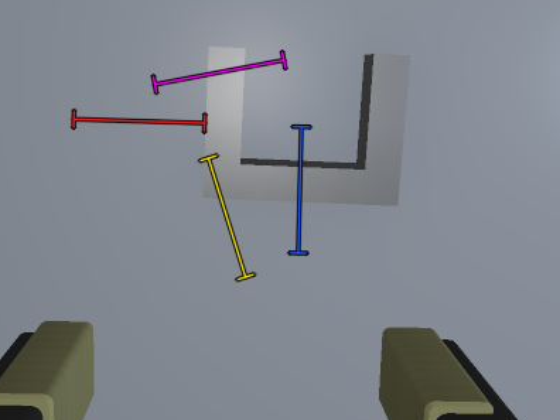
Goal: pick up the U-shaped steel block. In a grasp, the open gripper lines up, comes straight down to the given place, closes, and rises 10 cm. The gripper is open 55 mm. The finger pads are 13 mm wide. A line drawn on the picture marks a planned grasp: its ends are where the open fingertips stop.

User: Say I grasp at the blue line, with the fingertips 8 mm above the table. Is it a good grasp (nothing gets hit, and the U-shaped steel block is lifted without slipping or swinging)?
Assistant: Yes.
